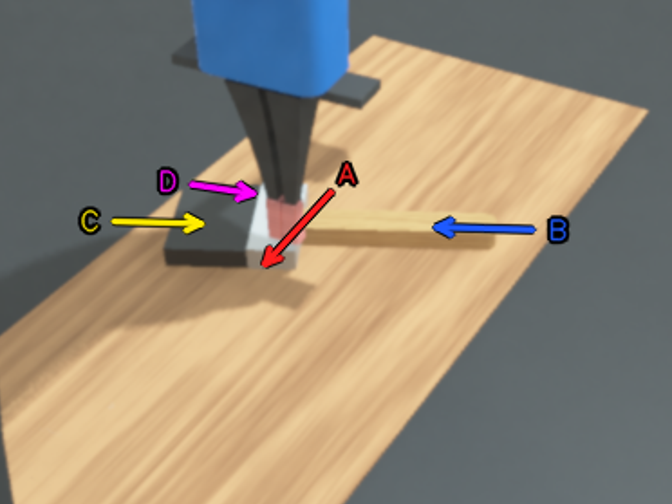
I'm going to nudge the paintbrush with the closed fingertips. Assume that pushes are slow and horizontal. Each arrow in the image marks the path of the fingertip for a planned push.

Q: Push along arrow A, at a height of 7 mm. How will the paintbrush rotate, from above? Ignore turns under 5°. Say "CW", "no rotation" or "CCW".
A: CW
